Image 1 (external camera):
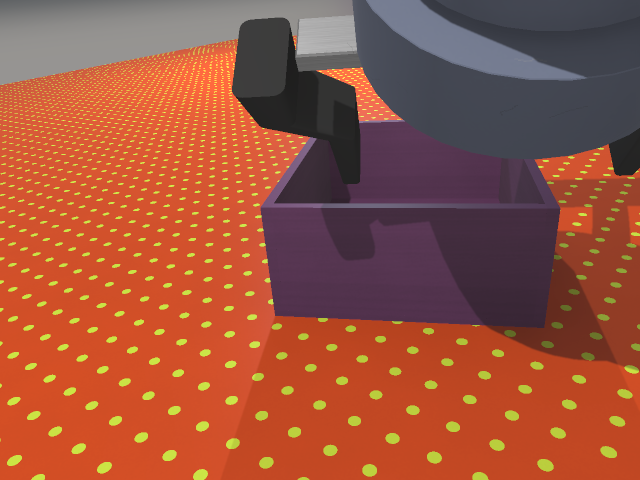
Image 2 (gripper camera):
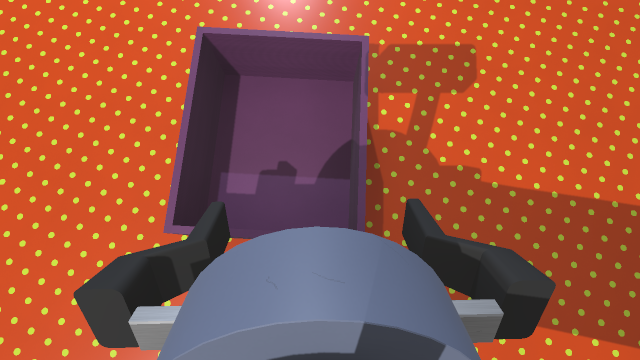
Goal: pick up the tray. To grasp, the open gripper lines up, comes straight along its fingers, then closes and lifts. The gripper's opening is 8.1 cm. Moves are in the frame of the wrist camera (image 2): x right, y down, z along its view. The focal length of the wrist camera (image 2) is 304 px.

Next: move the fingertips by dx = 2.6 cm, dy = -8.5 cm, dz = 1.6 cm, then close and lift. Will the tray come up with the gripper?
No

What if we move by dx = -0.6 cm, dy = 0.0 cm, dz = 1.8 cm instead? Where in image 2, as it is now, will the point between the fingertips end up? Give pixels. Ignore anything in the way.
[305, 214]

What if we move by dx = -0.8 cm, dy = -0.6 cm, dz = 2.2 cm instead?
[301, 202]
